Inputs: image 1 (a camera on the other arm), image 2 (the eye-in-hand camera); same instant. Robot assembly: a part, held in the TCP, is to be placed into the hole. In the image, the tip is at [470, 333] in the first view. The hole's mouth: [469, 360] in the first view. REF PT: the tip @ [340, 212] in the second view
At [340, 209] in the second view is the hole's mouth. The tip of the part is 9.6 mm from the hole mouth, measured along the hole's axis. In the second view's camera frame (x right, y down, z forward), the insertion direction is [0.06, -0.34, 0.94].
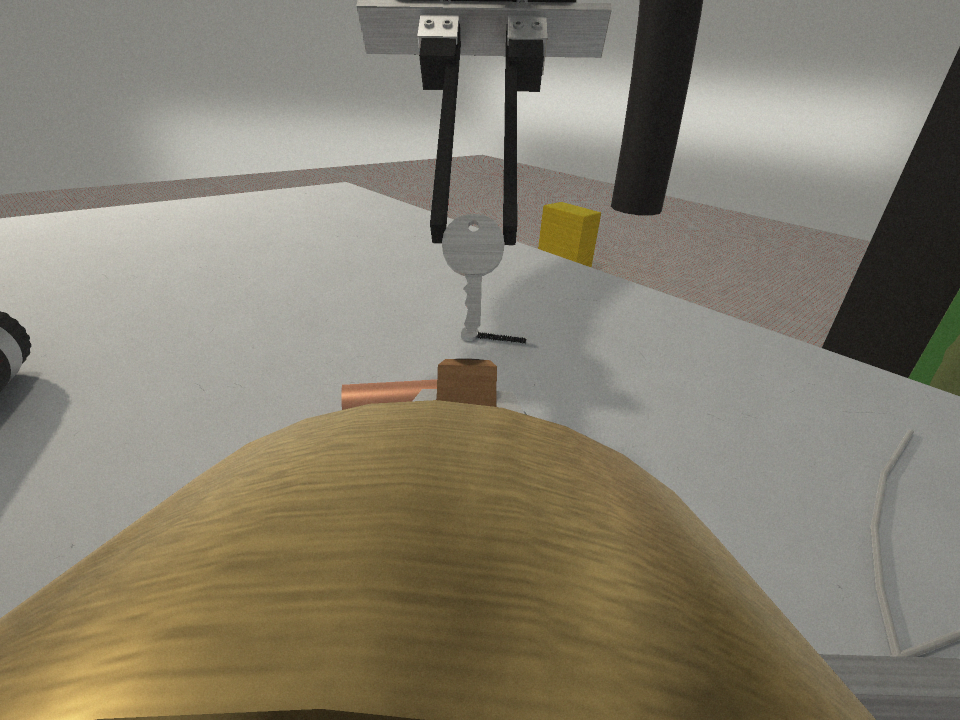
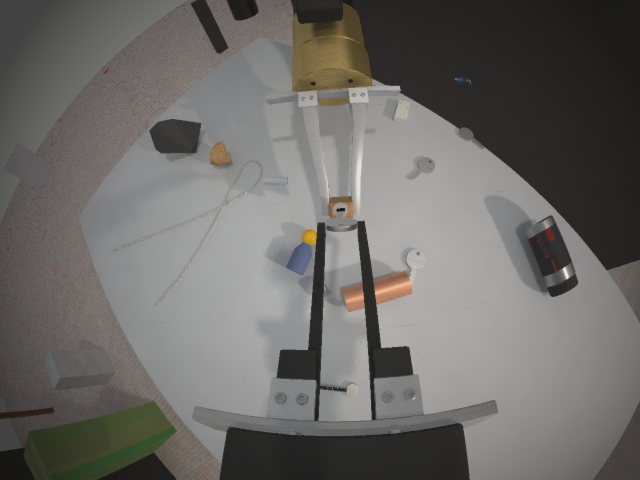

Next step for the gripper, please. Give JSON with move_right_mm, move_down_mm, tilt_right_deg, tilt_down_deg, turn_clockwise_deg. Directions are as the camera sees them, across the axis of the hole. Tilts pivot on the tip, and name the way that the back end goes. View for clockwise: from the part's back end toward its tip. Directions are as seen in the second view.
{"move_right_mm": 0.1, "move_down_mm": -0.1, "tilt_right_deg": 0, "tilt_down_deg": 0, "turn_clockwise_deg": -1}
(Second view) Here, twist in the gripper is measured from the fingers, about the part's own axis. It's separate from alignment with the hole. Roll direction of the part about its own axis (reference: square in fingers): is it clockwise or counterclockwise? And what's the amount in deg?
Unclear from this view: somewhere between 16.0° clockwise and 14.0° counterclockwise. I'd look again from closer, or from another side.
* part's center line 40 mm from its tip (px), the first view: [474, 221]
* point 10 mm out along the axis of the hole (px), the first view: [470, 331]
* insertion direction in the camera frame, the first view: [-0.03, 0.99, -0.11]
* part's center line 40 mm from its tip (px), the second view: [341, 228]
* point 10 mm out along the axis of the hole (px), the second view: [340, 212]
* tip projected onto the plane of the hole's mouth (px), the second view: [340, 209]
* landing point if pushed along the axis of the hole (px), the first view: [469, 360]
